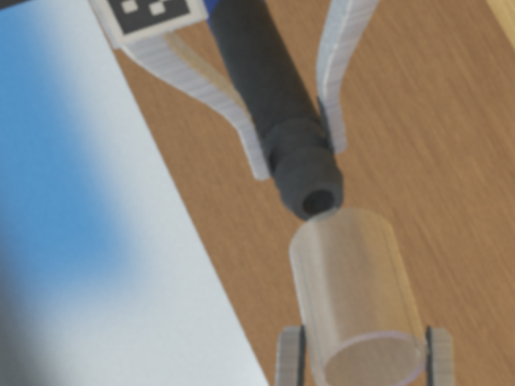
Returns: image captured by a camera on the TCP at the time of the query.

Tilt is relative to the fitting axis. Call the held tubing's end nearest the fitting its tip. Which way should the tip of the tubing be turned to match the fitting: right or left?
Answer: Left

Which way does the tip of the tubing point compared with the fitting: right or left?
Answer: Right

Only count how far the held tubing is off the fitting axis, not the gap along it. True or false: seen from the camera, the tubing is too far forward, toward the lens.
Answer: True

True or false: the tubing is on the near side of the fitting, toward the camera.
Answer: True

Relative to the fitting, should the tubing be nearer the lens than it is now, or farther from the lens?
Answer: Farther
